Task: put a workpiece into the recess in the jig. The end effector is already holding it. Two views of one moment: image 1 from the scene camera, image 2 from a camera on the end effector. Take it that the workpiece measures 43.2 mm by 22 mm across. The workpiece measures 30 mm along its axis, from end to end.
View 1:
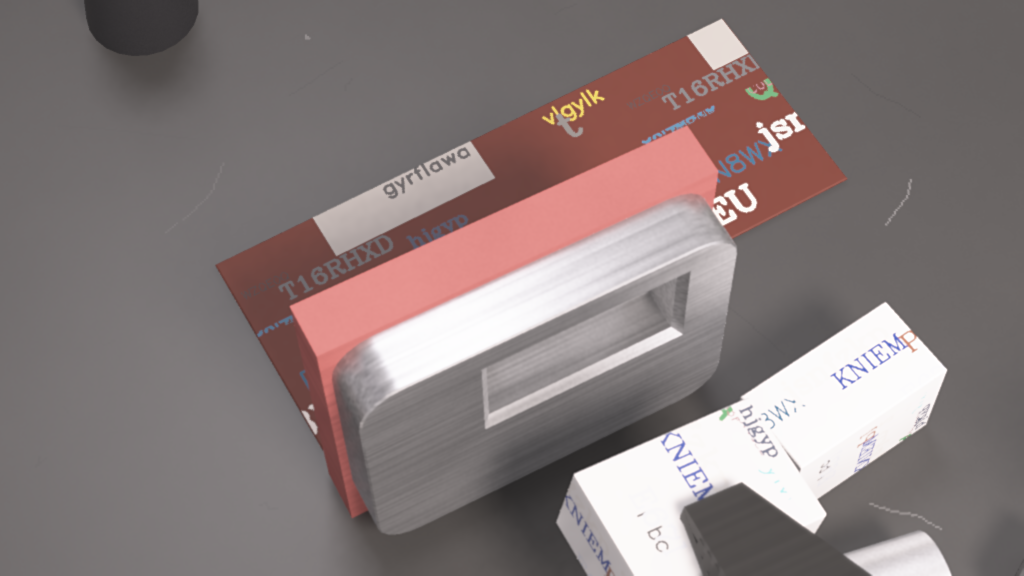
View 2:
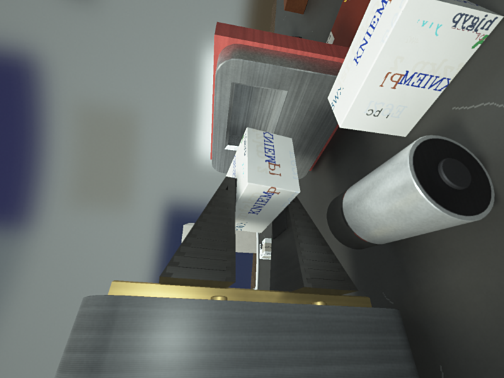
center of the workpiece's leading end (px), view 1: [652, 459]
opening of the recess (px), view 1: [586, 351]
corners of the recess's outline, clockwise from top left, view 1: [490, 370], [682, 279], [675, 333], [493, 421]
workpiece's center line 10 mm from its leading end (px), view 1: [676, 497]
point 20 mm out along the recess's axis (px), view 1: [631, 425]
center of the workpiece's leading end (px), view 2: [254, 161]
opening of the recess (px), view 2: [252, 123]
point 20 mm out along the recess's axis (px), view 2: [251, 149]
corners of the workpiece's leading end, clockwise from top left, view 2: [247, 126], [291, 137], [259, 186], [224, 180]
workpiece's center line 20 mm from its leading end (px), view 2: [255, 193]
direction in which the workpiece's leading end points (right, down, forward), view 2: [-0.03, -0.83, 0.56]
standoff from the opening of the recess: 28.3 mm
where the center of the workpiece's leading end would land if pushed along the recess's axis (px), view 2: [254, 123]
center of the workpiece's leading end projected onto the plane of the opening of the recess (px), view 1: [587, 353]

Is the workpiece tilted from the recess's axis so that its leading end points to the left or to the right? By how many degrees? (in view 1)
1 deg left

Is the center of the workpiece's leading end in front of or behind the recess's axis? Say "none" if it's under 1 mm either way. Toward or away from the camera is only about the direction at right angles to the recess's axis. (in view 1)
behind

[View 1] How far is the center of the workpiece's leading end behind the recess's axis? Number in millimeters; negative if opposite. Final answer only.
1.4

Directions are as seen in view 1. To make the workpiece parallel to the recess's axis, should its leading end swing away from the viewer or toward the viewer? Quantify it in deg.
2 deg away

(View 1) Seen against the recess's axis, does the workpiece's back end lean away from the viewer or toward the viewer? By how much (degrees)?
2 deg away

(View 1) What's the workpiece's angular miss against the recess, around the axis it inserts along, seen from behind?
10 degrees clockwise

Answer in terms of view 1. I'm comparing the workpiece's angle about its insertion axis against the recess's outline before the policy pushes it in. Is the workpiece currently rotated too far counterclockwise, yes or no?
No.

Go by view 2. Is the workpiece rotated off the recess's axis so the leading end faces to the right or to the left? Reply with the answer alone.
left

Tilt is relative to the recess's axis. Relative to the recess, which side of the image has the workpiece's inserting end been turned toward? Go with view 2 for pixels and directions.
Left
